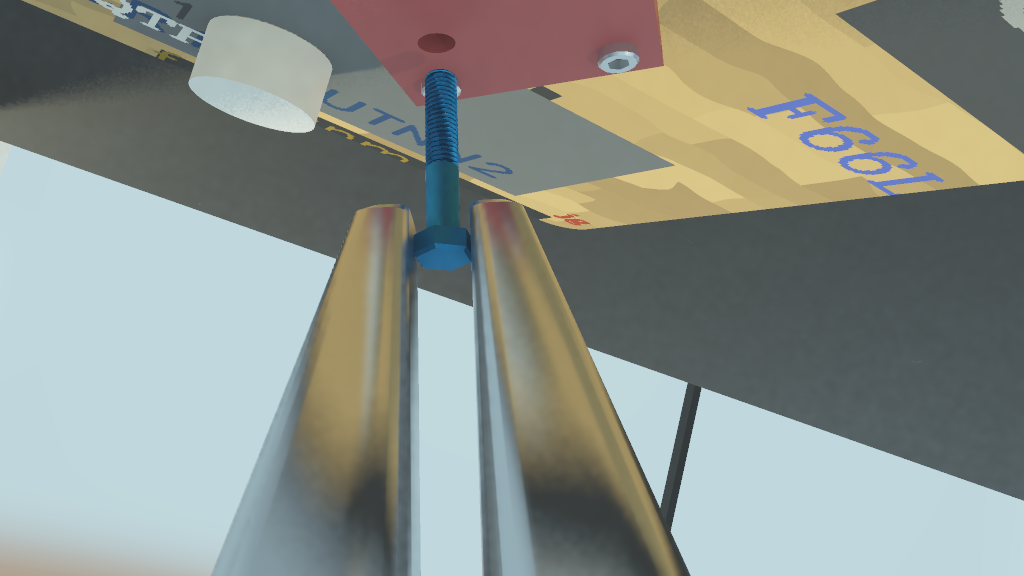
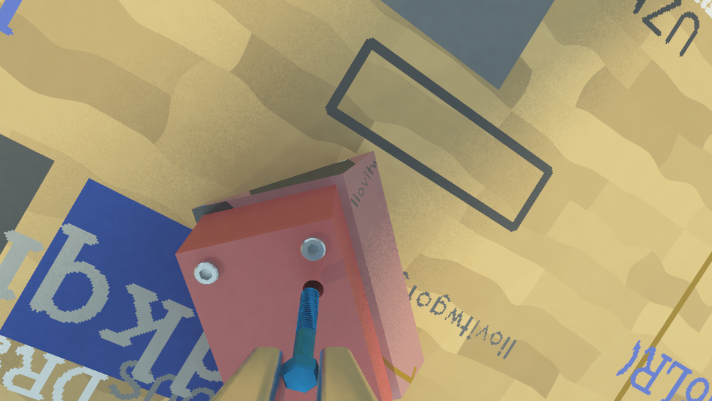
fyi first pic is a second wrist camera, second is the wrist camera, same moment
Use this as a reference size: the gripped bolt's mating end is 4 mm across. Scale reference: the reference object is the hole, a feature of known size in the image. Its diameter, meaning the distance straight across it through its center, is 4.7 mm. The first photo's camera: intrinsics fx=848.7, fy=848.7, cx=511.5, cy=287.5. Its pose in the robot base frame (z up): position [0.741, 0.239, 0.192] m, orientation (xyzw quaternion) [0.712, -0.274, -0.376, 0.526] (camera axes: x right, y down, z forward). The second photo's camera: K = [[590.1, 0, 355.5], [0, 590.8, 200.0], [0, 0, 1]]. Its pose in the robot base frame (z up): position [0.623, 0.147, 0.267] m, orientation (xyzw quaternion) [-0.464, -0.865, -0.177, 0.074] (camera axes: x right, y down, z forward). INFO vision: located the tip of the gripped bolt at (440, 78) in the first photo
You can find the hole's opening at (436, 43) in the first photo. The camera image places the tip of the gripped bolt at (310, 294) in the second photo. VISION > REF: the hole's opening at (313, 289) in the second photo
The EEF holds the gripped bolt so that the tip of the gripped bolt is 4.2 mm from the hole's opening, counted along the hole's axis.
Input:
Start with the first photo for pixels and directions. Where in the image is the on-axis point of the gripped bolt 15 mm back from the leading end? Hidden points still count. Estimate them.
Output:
(442, 184)

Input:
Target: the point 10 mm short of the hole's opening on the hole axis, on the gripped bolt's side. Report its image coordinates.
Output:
(439, 118)

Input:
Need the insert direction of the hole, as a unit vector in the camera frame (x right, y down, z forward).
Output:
[-0.05, -0.97, 0.24]

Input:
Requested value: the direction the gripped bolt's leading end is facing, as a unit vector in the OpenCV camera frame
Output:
[-0.05, -0.92, 0.39]

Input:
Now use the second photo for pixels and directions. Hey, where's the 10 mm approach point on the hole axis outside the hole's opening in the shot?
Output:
(309, 312)

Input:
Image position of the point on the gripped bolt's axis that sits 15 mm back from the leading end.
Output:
(304, 342)

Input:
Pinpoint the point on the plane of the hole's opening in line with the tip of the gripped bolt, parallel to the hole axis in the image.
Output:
(311, 285)

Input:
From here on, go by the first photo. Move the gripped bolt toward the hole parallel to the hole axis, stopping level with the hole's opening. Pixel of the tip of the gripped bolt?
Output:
(439, 47)

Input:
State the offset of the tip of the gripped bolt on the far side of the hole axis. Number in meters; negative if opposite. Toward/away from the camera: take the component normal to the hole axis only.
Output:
0.0010

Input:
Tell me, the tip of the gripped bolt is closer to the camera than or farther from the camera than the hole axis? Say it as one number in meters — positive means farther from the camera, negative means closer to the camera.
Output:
0.0010

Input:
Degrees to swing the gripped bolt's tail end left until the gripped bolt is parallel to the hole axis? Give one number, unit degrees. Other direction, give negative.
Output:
-0.8

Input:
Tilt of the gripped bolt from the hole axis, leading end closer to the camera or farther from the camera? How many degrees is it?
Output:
8.9 degrees farther

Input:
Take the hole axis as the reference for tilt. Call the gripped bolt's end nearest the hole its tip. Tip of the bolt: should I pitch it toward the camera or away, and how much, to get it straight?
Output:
Toward, 8.9°

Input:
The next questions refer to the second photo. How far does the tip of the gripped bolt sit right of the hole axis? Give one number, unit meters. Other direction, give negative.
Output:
-0.0005

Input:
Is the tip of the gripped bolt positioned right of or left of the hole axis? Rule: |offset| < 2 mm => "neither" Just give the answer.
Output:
neither
